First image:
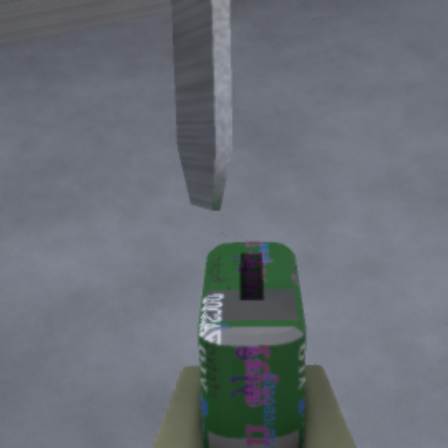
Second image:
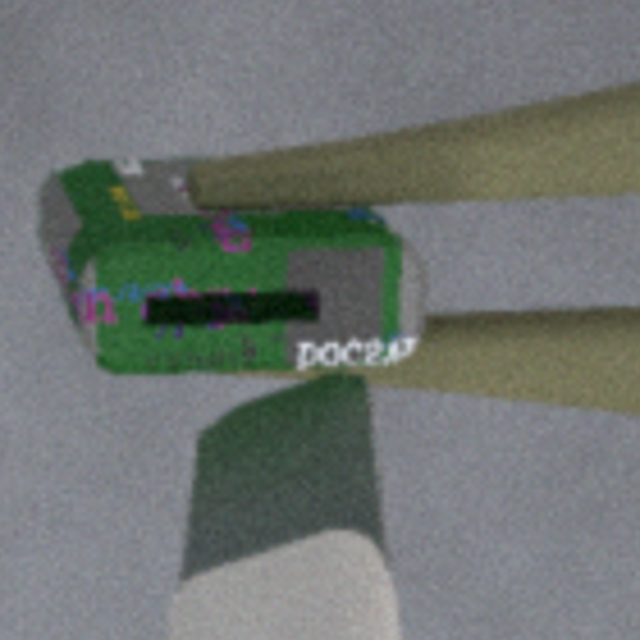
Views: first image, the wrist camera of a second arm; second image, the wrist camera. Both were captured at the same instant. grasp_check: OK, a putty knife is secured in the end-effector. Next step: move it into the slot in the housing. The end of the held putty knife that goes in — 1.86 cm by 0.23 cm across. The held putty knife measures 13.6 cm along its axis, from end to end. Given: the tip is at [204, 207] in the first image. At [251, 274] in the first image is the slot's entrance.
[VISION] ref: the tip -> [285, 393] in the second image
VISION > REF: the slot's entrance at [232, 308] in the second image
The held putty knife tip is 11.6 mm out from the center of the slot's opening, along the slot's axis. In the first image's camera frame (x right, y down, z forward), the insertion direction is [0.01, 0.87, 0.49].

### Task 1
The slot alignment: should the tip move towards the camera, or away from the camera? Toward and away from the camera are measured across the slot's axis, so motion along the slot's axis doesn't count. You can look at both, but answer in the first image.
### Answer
away

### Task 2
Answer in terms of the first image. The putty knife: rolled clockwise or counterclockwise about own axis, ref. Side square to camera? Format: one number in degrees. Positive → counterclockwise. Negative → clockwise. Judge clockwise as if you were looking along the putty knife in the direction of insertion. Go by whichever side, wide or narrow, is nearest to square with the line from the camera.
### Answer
16.9

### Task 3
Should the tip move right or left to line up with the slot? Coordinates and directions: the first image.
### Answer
right

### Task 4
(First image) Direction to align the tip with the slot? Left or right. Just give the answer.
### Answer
right

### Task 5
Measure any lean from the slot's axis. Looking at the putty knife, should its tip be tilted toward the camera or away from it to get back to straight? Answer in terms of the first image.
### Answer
away

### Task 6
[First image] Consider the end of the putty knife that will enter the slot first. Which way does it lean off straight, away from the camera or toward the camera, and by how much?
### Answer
Toward the camera, 11.0°

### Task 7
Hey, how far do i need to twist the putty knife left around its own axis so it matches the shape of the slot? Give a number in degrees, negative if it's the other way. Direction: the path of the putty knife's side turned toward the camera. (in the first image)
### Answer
20.0
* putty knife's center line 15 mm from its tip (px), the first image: [201, 93]
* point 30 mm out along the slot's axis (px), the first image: [248, 63]
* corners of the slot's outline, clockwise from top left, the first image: [240, 253], [262, 252], [264, 299], [239, 300]
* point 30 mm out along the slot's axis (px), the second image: [282, 380]
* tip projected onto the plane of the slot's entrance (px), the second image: [266, 365]
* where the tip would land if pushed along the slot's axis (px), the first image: [208, 285]
